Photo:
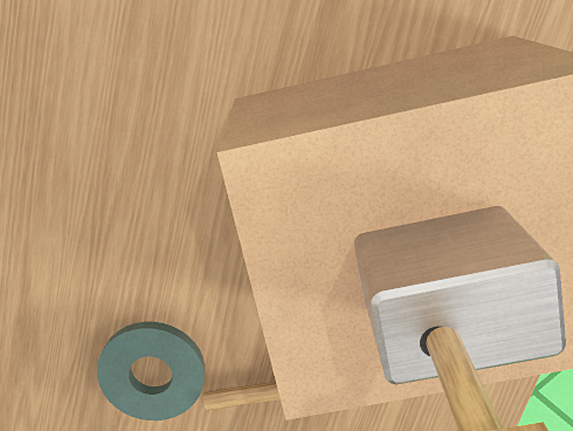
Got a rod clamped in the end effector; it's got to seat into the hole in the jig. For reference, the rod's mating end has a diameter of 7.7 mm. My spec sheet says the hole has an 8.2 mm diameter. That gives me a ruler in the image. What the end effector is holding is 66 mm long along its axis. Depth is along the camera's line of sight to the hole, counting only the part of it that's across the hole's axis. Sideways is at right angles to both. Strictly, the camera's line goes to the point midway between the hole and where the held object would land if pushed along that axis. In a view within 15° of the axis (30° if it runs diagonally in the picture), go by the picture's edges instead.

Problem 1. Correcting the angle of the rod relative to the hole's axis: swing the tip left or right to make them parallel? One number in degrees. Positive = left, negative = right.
0.6
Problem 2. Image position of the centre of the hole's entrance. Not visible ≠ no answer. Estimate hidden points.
[437, 341]
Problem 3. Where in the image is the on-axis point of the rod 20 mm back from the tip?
[465, 392]
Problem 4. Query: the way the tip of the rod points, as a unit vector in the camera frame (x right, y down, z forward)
[0.03, -0.36, 0.93]
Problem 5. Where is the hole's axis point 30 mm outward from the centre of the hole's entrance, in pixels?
[472, 423]
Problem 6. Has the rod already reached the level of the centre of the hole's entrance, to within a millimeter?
Yes
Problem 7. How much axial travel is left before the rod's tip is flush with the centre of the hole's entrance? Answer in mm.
0 mm
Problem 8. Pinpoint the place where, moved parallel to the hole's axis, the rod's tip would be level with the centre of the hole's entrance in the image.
[443, 341]
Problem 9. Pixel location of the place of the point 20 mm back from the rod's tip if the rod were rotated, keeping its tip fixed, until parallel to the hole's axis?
[466, 392]
